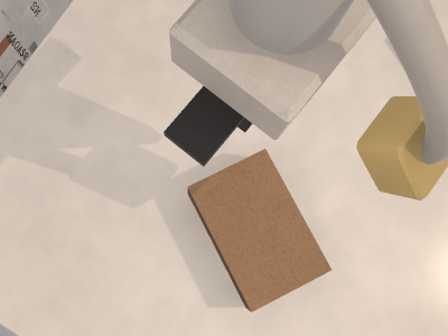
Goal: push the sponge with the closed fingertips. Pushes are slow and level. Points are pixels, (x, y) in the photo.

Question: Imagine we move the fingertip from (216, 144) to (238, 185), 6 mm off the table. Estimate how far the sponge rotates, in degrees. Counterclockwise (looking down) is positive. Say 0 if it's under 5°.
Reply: 0
